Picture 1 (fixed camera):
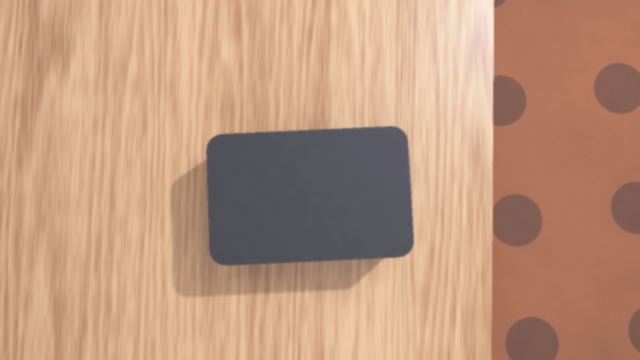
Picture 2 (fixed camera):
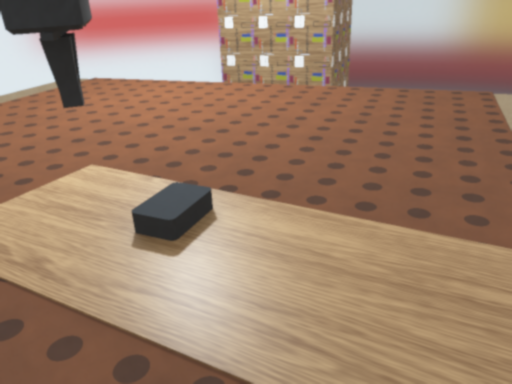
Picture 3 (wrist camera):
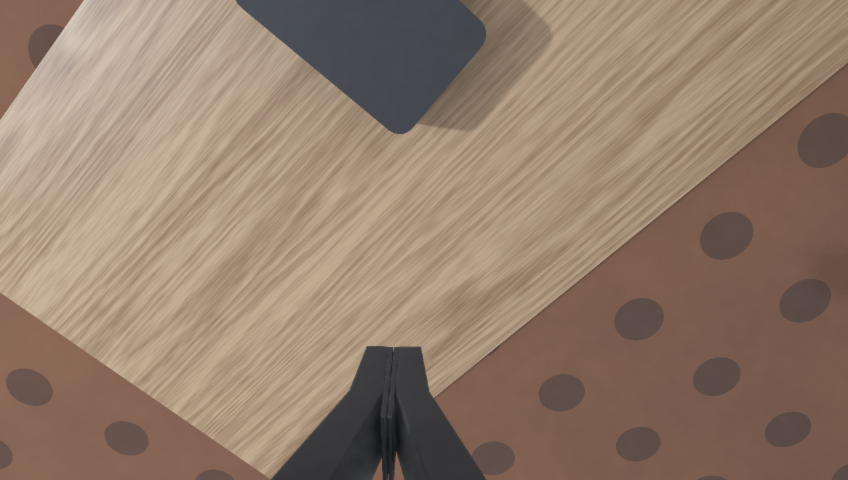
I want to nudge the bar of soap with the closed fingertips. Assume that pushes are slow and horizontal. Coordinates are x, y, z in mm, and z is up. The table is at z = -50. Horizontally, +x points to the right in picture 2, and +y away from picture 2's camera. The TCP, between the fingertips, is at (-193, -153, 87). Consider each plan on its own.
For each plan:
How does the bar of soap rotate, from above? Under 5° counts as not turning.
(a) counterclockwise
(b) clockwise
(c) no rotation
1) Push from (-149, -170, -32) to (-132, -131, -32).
c
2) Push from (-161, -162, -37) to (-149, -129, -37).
b
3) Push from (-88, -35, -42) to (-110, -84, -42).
c
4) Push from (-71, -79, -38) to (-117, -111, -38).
c
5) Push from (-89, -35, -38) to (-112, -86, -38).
c
